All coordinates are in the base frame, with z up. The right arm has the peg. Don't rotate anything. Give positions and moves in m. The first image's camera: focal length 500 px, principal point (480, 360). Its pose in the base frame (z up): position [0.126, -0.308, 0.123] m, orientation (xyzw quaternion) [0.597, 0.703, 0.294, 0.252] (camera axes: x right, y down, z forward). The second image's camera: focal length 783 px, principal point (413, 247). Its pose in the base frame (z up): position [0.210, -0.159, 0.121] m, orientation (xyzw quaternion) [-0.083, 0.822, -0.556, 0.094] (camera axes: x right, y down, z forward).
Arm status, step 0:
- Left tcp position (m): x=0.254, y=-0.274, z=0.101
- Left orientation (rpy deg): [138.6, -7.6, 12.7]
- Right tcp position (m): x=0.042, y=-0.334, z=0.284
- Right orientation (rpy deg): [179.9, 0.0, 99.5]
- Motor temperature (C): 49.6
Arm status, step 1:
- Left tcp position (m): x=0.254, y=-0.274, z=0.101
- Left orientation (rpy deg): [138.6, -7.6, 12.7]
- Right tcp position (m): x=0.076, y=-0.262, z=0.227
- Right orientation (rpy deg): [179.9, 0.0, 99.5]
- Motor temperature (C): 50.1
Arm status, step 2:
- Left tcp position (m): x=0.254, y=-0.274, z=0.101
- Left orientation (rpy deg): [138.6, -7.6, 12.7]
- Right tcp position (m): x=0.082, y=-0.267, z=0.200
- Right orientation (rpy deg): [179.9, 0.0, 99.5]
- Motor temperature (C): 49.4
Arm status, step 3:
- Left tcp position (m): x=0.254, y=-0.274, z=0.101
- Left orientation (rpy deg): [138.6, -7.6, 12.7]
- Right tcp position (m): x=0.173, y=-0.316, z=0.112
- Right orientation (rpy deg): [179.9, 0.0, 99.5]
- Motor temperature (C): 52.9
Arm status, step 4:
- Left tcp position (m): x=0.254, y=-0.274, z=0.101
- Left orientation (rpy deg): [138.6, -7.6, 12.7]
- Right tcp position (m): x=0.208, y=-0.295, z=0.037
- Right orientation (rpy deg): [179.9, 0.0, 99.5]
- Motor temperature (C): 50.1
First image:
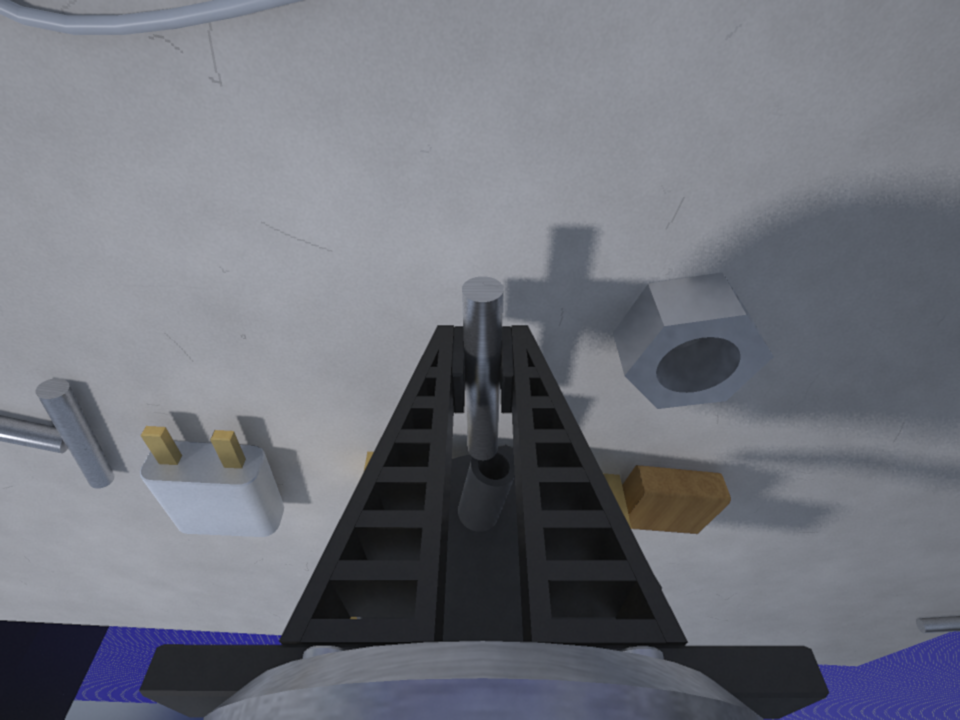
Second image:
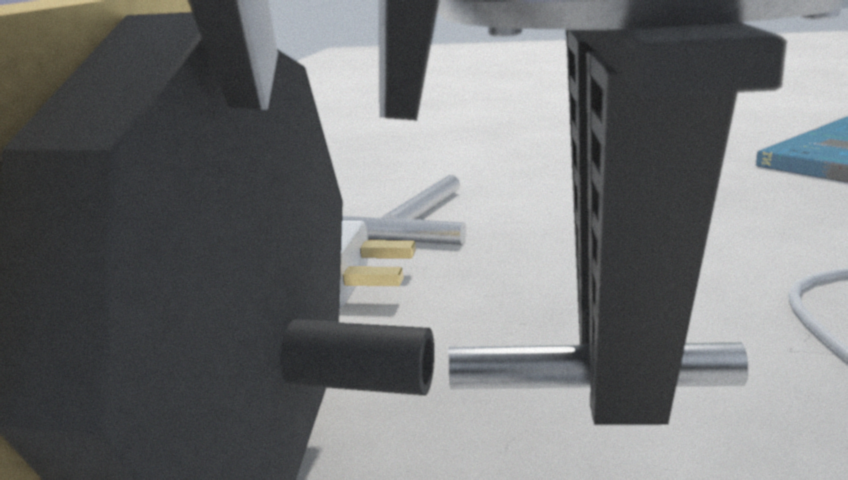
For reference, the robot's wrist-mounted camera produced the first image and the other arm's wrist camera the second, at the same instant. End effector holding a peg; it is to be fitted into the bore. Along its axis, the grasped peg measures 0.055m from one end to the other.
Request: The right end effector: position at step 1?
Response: x=0.076, y=-0.262, z=0.227
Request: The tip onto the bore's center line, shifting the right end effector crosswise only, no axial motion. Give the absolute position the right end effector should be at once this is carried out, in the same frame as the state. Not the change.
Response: x=0.208, y=-0.291, z=0.040
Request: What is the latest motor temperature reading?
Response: 50.1 C
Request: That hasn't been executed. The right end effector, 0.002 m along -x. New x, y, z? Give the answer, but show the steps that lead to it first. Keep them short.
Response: Now at x=0.208, y=-0.295, z=0.037
Move by x=-0.002, y=0.000, z=0.000
x: 0.208 - 0.002 = 0.206
y: -0.295 + 0.000 = -0.295
z: 0.037 + 0.000 = 0.037
So: x=0.206, y=-0.295, z=0.037
